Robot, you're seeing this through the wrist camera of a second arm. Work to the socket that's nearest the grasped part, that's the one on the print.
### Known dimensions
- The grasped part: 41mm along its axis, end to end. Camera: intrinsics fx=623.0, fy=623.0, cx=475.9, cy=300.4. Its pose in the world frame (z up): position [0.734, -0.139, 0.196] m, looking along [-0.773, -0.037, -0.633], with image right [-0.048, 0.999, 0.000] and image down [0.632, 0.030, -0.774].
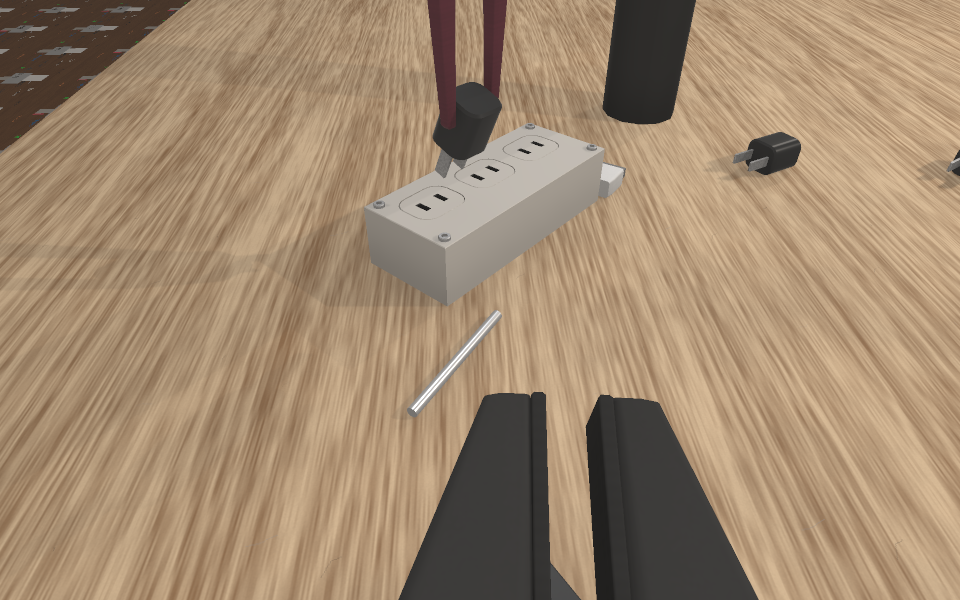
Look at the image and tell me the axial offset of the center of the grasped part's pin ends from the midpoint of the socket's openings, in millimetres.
22.2

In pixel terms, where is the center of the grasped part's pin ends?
(449, 169)

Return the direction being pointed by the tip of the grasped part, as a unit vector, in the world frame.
[-0.21, -0.31, -0.93]

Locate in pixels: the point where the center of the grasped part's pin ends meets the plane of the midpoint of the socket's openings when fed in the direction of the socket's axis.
(450, 210)

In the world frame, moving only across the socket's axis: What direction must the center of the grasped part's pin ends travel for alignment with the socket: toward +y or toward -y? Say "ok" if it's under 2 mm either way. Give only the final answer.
-y

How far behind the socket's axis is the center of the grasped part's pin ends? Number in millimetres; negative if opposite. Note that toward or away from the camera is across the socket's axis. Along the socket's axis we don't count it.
-8.3

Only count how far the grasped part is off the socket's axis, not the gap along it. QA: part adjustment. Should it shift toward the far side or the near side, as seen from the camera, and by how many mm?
Far side, 8.3 mm

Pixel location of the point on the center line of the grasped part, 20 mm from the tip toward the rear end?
(461, 137)

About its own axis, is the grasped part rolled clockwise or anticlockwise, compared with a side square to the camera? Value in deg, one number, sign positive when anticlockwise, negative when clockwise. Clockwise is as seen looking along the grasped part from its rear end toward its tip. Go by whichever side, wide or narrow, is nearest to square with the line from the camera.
-31

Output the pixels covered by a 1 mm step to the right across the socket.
2.0

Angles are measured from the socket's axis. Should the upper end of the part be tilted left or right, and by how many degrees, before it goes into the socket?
Left, 17 degrees

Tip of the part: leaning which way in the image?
Left

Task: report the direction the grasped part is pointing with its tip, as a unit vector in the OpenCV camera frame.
[-0.30, 0.58, 0.76]

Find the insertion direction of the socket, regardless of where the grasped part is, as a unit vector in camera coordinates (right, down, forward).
[0.00, 0.77, 0.63]

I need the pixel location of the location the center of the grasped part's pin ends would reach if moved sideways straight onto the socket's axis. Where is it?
(430, 162)

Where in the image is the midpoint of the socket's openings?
(432, 202)

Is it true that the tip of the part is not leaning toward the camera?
Yes

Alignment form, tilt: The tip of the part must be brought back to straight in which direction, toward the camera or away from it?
The tip must be brought back 15° toward the camera.

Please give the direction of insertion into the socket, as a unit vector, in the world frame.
[0.00, 0.00, -1.00]
